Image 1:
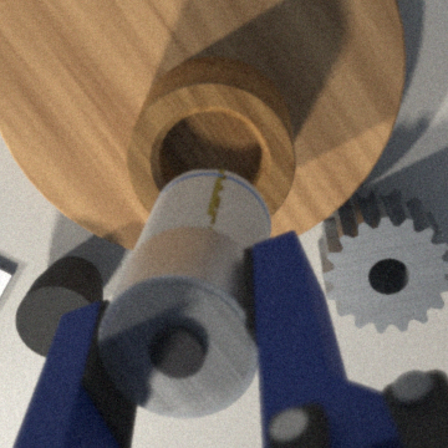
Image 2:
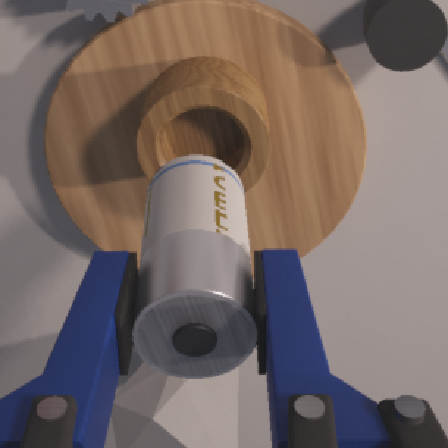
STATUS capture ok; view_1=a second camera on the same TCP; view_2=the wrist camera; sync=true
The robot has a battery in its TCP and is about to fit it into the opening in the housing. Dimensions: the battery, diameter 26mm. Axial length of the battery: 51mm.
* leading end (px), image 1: (211, 224)
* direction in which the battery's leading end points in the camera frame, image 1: [0.11, -0.27, 0.96]
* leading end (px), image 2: (195, 194)

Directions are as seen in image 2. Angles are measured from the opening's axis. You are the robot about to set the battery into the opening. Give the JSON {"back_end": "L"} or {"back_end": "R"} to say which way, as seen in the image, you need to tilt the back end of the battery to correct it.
{"back_end": "L"}

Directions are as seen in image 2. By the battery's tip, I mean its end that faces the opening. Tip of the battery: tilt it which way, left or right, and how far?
3° to the right
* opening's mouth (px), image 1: (210, 163)

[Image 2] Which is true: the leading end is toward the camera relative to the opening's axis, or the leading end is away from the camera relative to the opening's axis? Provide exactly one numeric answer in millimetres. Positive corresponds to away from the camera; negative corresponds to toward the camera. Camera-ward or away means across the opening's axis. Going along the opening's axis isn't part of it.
-2.4

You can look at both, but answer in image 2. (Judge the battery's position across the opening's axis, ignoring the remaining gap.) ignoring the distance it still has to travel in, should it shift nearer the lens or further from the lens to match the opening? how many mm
further from the lens, 2.4 mm
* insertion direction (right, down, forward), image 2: [0.02, -0.45, 0.89]
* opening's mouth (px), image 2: (203, 148)
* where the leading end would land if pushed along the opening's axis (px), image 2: (200, 141)
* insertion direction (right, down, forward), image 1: [0.05, -0.31, 0.95]
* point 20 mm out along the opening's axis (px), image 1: (205, 196)
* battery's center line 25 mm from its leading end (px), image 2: (195, 256)

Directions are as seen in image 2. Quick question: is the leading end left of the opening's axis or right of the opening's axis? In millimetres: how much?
left, 1.1 mm
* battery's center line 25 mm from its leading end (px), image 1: (197, 277)
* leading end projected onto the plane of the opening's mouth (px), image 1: (217, 171)

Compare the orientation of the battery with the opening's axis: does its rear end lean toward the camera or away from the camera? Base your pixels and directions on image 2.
away
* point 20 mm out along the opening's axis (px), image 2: (200, 182)
